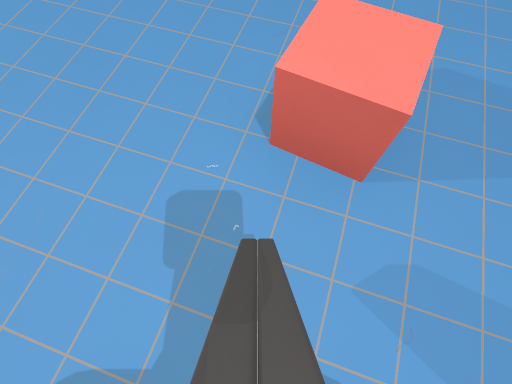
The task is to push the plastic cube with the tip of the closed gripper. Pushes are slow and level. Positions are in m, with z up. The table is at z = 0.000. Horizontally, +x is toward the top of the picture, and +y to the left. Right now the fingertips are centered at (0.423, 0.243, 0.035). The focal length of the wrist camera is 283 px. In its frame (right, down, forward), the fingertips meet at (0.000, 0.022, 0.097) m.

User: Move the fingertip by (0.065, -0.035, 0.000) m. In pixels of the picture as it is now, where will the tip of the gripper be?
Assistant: (336, 108)

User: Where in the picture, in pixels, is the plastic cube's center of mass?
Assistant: (344, 93)

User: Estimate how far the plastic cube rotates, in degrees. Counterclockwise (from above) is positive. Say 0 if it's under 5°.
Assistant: 0

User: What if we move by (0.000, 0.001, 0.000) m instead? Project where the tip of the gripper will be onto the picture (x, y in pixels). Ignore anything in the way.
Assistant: (255, 257)

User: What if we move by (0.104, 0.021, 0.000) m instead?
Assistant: (214, 46)

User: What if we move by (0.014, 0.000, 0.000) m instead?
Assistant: (257, 218)

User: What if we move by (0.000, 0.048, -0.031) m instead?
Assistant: (149, 271)

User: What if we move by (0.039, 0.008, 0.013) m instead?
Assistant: (234, 140)

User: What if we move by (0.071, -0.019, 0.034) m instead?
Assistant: (312, 26)

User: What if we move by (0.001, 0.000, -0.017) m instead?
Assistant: (257, 263)

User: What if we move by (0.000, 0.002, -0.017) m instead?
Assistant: (251, 265)
